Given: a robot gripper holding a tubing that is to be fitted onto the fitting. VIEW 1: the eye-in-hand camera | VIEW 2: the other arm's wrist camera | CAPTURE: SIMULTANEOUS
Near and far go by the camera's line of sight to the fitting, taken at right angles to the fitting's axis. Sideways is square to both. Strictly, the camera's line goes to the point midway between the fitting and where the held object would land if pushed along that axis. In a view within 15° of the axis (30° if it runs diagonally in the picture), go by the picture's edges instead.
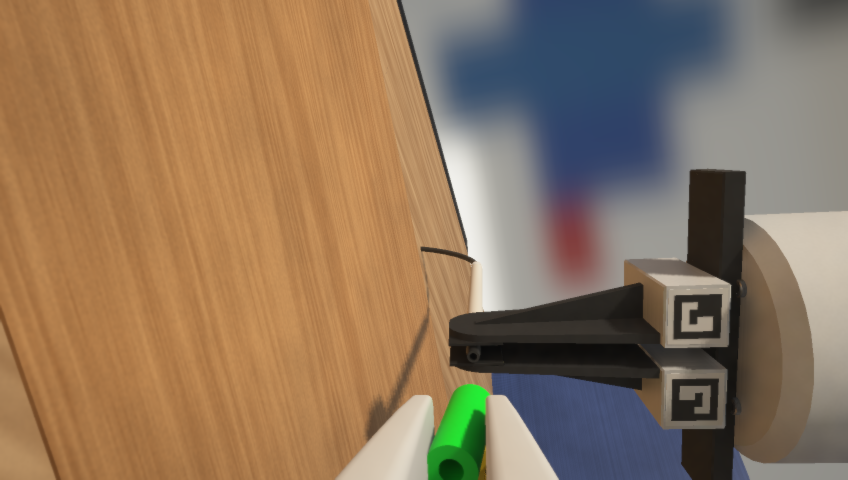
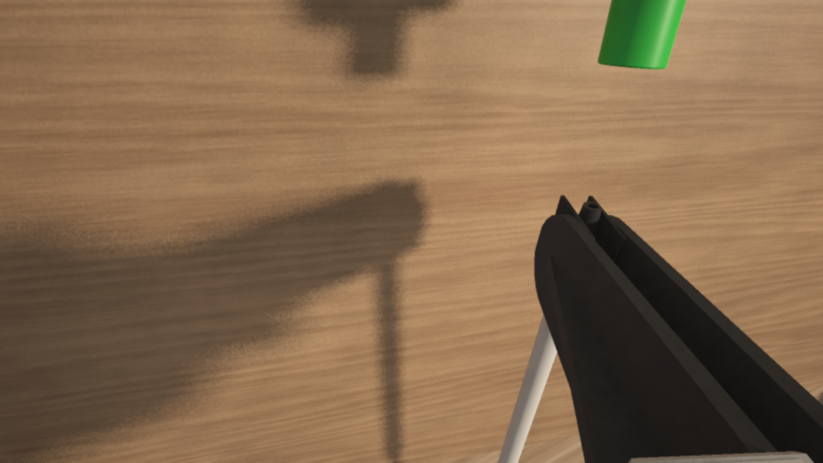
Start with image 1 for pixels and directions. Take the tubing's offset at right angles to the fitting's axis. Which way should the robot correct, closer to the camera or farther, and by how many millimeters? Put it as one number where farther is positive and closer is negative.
-1.4 mm
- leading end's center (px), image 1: (472, 404)
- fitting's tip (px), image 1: (473, 356)
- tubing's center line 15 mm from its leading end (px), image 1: (461, 437)
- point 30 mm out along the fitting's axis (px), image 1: (471, 406)
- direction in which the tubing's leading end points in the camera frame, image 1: [0.23, -0.16, 0.96]
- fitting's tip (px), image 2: (592, 205)
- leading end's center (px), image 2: (630, 66)
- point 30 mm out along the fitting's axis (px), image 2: (647, 40)
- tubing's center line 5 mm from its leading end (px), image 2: (639, 32)
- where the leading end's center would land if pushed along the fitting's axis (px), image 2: (585, 205)
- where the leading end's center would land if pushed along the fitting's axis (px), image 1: (473, 361)
